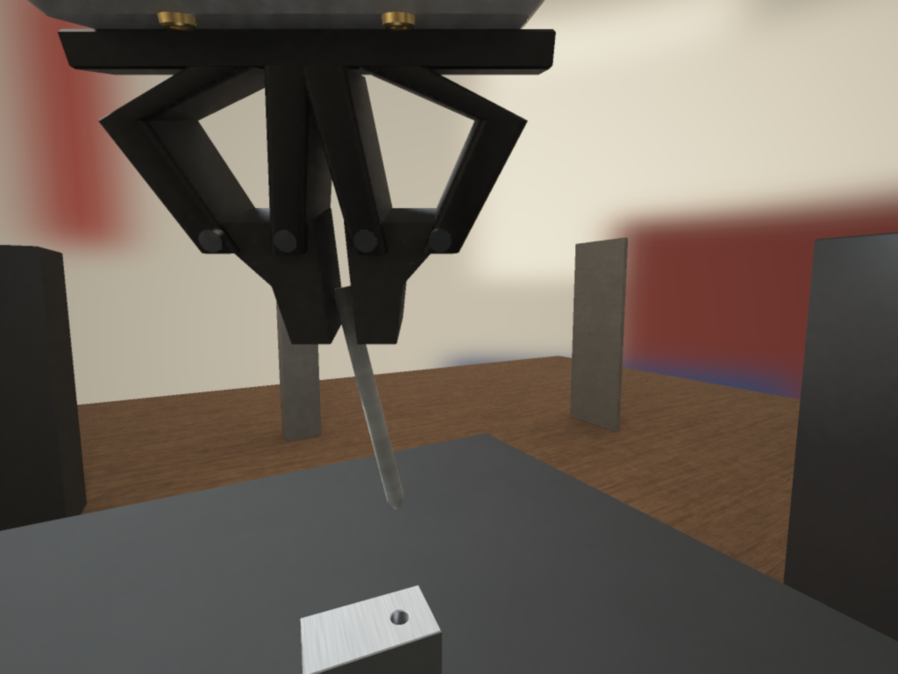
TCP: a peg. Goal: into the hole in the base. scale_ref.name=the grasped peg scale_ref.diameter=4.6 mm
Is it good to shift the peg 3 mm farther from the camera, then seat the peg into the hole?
Not yet. Tilt the peg's top 12° right and 3° farther from the camera, pivoting on its tip. Then make that move, and push it straight in.

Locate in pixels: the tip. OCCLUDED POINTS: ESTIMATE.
(397,507)

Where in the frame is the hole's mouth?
(399,616)

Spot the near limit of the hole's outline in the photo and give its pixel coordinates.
(400,624)

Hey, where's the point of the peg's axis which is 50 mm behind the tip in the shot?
(352,328)

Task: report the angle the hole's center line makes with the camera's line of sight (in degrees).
50°

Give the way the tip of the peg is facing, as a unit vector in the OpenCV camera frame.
[0.20, 0.96, 0.19]

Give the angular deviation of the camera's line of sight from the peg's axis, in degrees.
60°

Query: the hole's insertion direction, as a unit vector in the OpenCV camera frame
[0.00, 0.99, 0.11]

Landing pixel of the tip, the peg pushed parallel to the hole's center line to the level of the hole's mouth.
(399,625)

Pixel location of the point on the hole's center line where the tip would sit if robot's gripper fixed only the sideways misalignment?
(398,501)

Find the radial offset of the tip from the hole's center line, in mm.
3 mm
